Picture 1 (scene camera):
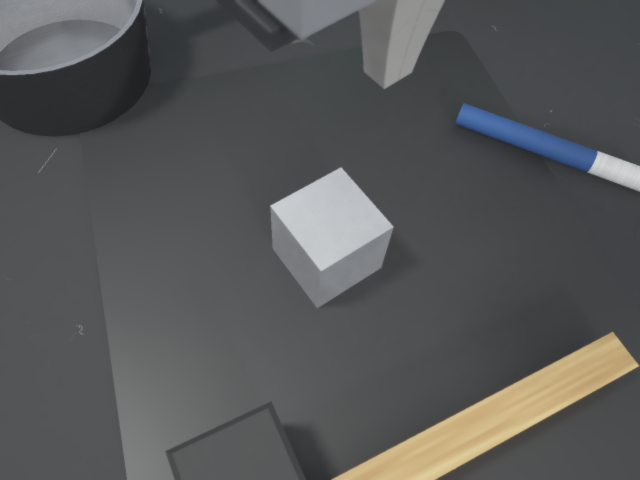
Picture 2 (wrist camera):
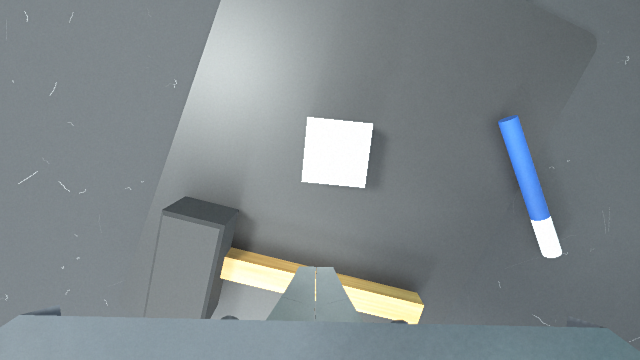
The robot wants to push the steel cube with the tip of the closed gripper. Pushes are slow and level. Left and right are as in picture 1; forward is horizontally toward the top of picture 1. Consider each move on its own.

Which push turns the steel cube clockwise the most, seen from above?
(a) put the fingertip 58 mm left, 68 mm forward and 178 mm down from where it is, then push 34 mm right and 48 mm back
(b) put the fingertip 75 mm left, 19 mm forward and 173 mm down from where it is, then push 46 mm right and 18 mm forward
(b)

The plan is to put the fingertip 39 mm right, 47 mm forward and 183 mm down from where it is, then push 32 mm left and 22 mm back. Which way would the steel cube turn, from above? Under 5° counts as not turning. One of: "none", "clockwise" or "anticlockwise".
clockwise

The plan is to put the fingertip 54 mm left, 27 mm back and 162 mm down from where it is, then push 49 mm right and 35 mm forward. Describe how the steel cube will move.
It slides, and turns counterclockwise by about 25° (seen from above).

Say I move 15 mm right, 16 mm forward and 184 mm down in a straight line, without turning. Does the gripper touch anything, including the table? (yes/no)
yes

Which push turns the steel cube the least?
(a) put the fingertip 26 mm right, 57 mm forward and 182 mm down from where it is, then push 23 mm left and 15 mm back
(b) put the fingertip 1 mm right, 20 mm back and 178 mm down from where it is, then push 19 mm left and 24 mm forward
(a)

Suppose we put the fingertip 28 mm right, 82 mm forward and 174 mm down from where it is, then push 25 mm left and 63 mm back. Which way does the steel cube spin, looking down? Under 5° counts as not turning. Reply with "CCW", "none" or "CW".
CW

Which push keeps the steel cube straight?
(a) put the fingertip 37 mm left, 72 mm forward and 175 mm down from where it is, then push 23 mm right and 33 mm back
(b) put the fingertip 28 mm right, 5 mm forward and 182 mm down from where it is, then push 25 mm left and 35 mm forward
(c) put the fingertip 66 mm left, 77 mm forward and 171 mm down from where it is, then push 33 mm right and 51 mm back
(a)
